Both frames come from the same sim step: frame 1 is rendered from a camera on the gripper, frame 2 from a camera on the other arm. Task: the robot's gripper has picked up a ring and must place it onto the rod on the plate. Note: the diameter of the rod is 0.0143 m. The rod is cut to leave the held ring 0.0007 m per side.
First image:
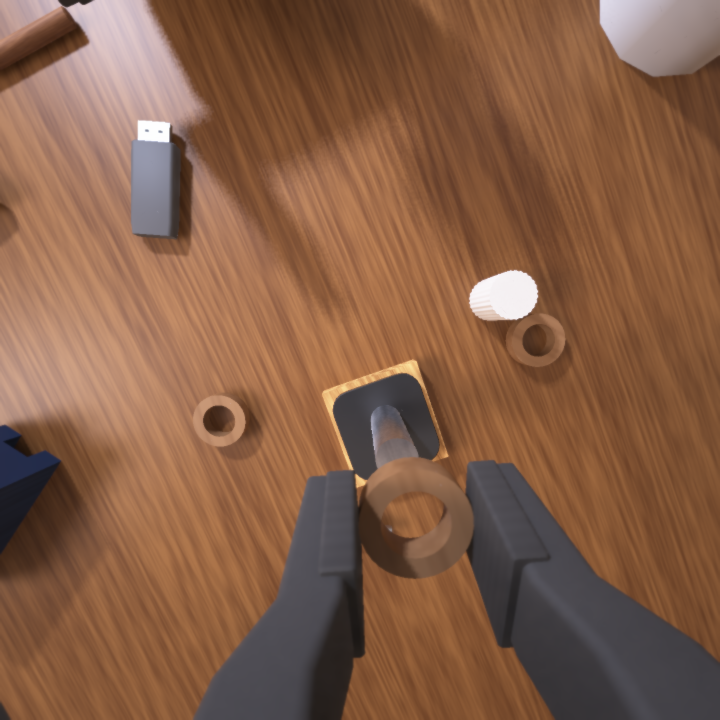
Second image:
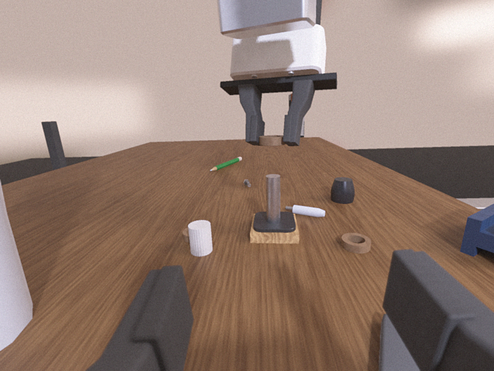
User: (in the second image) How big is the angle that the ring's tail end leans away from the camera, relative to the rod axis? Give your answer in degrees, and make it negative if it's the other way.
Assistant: 0

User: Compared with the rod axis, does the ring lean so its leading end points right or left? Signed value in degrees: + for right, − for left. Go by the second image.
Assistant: 0

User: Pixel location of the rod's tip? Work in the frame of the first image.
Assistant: (397, 459)

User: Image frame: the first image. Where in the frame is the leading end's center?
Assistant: (411, 507)

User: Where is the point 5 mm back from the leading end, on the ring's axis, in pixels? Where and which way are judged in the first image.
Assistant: (414, 518)

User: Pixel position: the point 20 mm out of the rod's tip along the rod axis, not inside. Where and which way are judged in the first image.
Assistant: (405, 486)

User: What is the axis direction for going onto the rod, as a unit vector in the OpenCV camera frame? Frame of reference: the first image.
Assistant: [0.00, -0.10, 1.00]

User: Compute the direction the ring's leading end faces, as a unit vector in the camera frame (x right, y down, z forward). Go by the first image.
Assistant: [0.00, -0.11, 0.99]

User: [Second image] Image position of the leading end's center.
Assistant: (272, 144)

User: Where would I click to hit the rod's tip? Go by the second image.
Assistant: (272, 175)

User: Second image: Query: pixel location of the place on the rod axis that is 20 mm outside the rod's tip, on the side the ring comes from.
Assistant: (272, 156)

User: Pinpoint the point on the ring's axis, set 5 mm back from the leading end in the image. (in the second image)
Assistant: (272, 139)

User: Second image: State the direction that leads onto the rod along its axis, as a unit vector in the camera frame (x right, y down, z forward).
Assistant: [0.03, 0.96, 0.27]

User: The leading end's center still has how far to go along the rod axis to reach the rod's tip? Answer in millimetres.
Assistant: 31.4 mm

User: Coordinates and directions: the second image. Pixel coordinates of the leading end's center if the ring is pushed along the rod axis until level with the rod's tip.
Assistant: (272, 175)

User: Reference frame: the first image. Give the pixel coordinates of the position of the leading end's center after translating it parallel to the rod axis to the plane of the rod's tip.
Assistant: (397, 458)
